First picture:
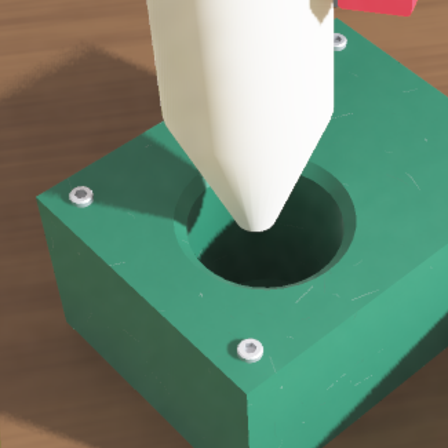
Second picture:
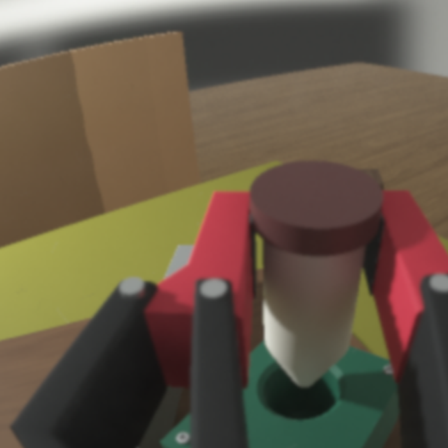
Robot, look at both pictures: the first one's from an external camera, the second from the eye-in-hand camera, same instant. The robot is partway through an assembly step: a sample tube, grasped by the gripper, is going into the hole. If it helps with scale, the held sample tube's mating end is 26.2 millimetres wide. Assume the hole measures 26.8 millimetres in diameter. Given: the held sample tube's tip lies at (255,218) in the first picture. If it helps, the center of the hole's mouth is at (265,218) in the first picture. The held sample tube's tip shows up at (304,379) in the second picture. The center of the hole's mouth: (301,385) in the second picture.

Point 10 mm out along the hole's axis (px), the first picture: (264,177)
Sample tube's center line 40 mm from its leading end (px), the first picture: (241,10)
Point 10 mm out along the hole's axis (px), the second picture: (300,367)
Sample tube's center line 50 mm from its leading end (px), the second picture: (312,271)
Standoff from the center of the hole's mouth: 1.5 mm
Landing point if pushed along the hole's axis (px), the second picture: (304,382)
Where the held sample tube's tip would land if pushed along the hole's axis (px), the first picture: (256,224)

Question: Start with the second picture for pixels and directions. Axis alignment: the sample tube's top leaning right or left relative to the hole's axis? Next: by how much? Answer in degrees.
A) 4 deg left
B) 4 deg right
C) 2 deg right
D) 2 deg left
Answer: B

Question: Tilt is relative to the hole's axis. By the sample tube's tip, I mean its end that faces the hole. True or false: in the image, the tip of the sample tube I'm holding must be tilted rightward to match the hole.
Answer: True

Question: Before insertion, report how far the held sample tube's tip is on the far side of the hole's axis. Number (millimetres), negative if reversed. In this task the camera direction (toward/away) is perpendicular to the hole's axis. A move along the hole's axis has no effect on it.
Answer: 1.7

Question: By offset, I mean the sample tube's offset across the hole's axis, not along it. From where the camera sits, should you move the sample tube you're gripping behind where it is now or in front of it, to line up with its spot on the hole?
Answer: In front

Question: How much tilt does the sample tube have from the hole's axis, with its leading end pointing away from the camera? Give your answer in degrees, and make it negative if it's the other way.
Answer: 5

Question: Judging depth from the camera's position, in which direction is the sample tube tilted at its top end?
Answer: Toward the camera's position

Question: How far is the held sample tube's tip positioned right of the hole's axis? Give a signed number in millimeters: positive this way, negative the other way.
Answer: 1.1

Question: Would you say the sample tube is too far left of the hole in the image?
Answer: No
